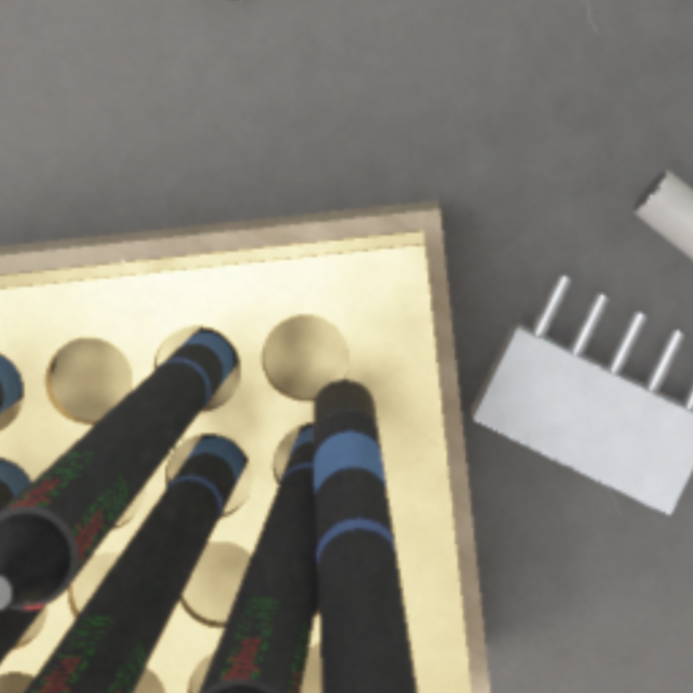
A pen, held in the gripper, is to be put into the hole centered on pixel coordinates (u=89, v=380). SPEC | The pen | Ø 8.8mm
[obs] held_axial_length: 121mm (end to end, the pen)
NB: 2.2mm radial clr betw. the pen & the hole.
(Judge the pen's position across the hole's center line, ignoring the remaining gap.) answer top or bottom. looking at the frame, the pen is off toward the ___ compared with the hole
bottom
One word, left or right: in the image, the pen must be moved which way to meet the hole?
left
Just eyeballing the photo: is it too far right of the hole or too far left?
It's too far right.
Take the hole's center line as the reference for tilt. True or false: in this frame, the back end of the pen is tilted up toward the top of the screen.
False
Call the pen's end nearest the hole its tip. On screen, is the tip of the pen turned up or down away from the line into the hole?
up
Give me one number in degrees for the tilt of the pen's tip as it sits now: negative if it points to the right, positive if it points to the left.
+5°
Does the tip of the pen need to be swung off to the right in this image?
Yes.
